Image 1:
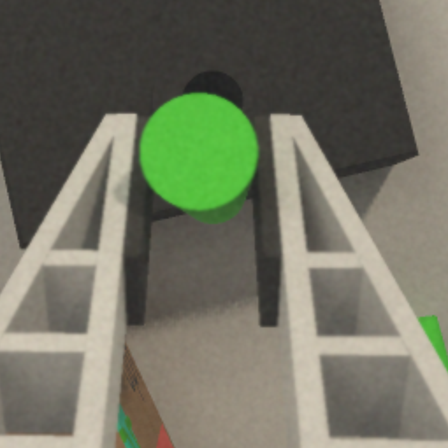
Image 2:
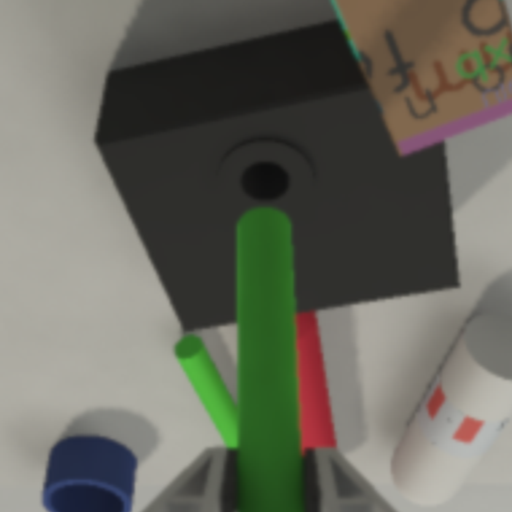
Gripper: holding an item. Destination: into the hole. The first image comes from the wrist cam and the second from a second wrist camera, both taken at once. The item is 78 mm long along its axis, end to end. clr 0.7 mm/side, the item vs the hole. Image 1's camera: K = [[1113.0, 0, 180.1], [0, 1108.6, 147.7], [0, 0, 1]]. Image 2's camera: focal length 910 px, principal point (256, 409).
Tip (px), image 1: (213, 190)
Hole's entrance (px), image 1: (212, 101)
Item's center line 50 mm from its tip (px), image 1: (205, 170)
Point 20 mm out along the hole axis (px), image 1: (213, 87)
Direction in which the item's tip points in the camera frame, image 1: [0.05, 0.08, 1.00]
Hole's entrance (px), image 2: (265, 181)
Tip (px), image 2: (264, 228)
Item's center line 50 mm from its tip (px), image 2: (269, 428)
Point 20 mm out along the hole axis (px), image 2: (264, 237)
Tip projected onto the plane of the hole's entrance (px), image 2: (265, 113)
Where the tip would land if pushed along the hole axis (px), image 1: (211, 199)

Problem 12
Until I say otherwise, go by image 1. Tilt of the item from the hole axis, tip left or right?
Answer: Right

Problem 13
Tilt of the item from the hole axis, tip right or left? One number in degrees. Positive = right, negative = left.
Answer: +2

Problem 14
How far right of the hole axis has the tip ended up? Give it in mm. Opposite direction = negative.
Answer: -0.3

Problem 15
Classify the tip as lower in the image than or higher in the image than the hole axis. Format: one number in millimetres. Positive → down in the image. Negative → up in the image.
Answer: +19.5

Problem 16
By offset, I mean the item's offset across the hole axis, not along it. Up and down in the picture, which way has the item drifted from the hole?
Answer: Down

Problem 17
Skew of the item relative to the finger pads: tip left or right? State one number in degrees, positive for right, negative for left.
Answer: +2
